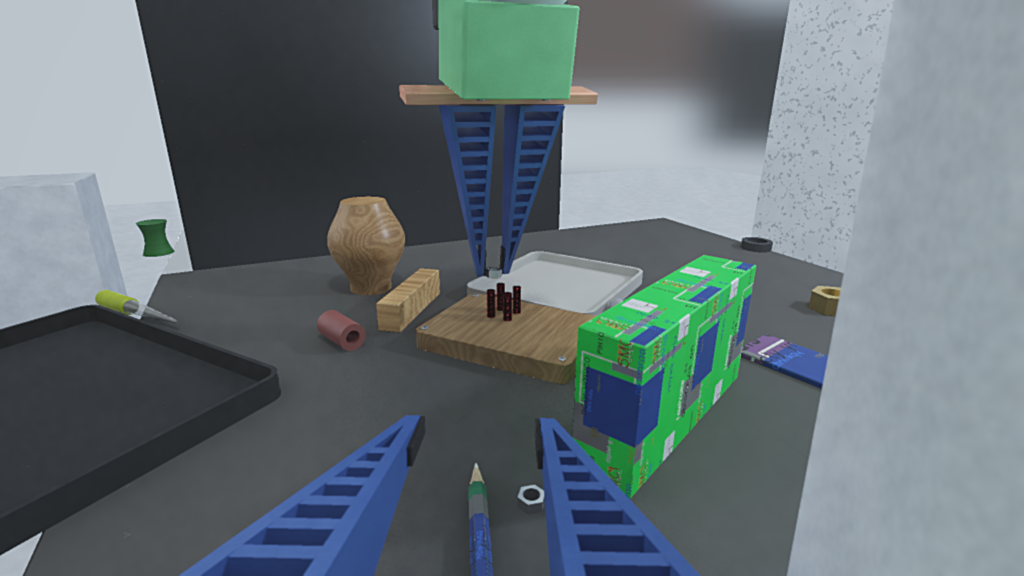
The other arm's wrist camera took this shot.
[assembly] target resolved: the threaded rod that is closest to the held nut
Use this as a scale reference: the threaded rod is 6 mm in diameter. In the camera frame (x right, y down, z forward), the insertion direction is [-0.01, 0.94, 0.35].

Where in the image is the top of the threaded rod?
(490, 290)
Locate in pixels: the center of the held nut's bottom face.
(492, 276)
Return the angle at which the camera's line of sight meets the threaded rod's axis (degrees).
69 degrees
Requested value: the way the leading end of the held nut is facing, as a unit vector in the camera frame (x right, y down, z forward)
[-0.08, 0.97, 0.24]
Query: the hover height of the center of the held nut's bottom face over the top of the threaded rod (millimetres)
10 mm
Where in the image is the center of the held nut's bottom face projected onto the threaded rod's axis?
(490, 275)
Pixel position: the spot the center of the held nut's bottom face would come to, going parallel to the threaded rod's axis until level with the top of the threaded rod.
(493, 291)
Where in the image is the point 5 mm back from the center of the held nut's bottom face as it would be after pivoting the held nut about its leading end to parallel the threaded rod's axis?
(492, 269)
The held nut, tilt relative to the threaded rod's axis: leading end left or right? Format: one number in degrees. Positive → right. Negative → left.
-5
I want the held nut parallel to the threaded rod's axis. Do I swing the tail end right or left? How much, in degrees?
Left, 5 degrees
